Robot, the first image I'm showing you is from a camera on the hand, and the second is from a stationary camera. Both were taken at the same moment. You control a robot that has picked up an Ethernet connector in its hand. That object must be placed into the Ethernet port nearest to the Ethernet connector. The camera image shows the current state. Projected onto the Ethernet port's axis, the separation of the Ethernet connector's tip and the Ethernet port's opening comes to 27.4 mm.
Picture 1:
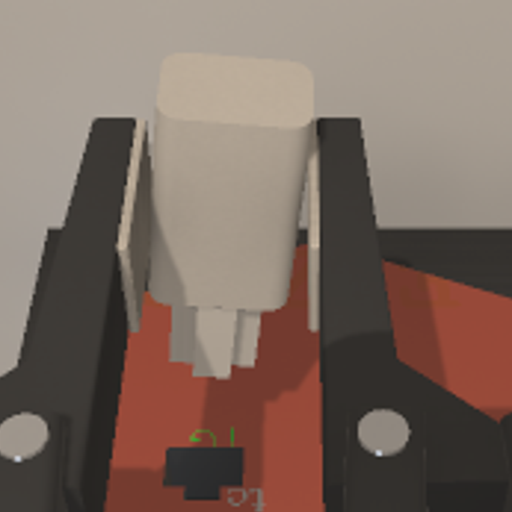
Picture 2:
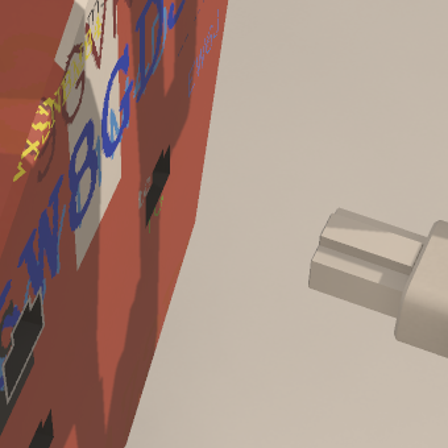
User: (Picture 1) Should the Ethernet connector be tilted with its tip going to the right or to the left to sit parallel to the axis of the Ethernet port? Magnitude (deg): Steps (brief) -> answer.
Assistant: Tip at (213, 346)
30 mm back along its center line: (227, 193)
If it were straight, that would be at (200, 191)
The difference has a component of 26.2 px to the right
At about 8.23 px/mm, that's 26.2 / 8.23 = 3.2 mm
Its back end leans asin(3.2 / 30) = 6° that way, so its tip points to the left
=> Right, 6°

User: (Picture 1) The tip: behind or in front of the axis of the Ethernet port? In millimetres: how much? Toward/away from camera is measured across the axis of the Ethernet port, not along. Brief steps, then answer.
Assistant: Picture 1: tip at (213, 346), Ethernet port at (204, 466)
Picture 2: tip at (322, 247), Ethernet port at (158, 185)
Let g be the gap along the axis, d the offset away from picture 1's camera, and s the offset to the right in picture 1
s ≈ 2.8 mm
In picture 1 it looks 16.1 mm out along the axis: 0.55 g + 0.84 d - 0.01 s = 16.1
In picture 2 it looks 26.7 mm out along the axis: 0.98 g + 0.18 d - 0.12 s = 26.7
Solving: g = 27.4 mm, d = 1.3 mm
=> Behind, 1.3 mm
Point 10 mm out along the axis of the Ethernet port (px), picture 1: (200, 428)
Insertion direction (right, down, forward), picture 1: [-0.02, 0.74, 0.67]
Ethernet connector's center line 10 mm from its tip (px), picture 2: (383, 267)
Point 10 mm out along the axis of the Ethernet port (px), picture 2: (219, 200)
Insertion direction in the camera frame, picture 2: [-0.96, -0.25, 0.12]
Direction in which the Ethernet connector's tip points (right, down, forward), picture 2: [-0.93, -0.33, 0.18]
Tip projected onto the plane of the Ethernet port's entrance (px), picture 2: (152, 204)
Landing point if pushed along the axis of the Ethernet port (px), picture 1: (221, 457)

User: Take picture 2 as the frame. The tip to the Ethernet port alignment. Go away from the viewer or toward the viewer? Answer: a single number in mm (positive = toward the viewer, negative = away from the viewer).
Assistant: -0.5
